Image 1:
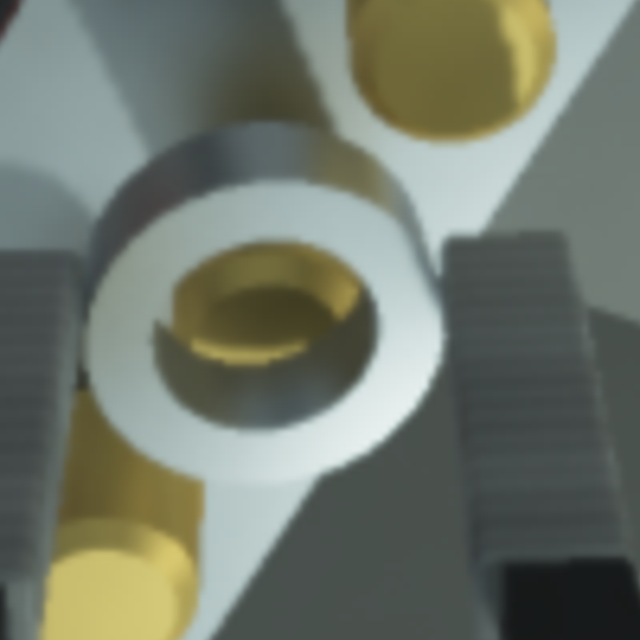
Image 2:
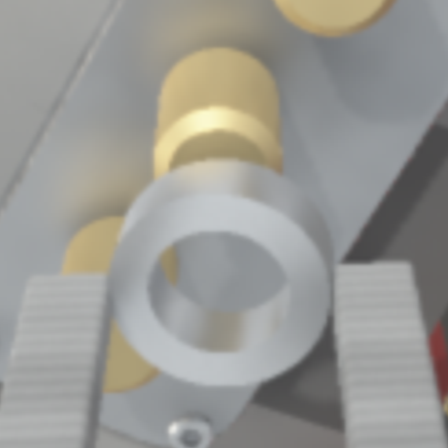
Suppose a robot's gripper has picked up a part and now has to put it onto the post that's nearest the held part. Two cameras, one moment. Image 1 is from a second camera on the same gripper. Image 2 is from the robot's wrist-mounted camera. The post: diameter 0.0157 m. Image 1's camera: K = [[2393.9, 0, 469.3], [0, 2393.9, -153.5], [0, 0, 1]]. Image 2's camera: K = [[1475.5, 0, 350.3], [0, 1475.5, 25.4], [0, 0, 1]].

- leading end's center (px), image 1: (255,270)
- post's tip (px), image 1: (270,350)
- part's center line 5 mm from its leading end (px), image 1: (262,307)
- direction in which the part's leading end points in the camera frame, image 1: [-0.17, -0.40, 0.90]
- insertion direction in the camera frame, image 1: [-0.07, -0.39, 0.92]
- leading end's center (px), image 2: (226,253)
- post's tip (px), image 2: (218,173)
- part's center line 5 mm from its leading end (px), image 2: (222,275)
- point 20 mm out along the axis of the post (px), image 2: (216,261)
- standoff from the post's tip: 3 mm
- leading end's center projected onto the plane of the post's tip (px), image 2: (227,240)
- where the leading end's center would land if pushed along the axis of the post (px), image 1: (256,248)
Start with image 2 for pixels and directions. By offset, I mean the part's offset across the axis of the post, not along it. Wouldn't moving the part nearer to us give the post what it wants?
Yes
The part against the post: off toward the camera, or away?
away
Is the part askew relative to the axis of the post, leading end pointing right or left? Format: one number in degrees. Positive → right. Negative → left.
6
